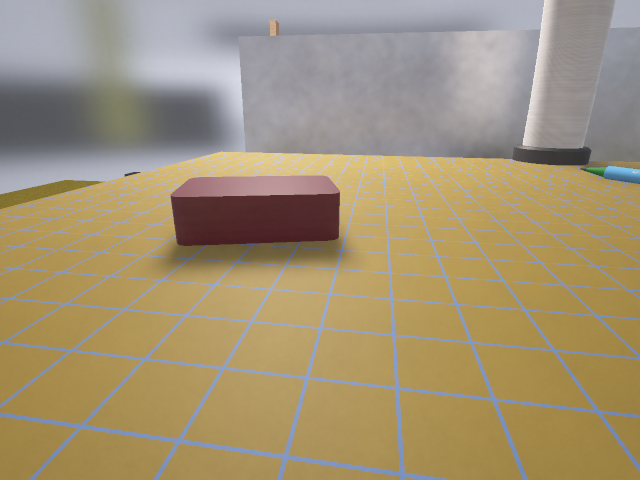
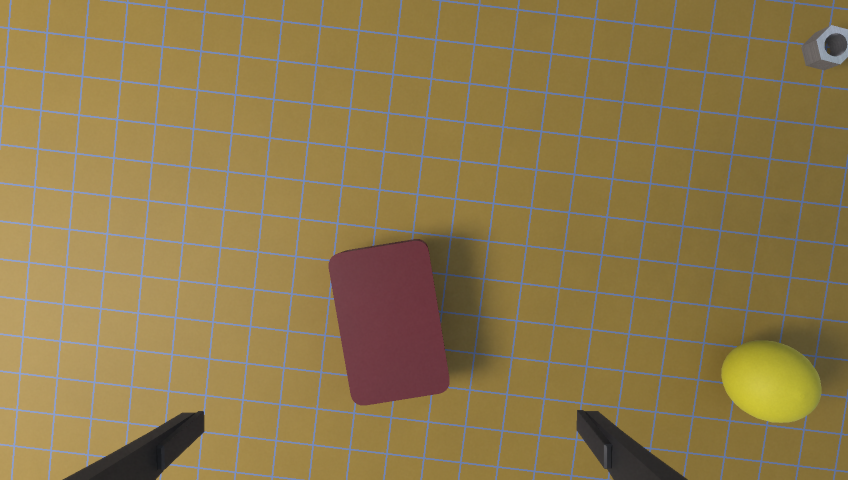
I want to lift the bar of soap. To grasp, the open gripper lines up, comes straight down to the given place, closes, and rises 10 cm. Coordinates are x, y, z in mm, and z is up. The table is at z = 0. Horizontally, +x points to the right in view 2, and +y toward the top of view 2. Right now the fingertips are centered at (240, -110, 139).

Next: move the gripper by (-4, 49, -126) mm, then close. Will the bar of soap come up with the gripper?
No.
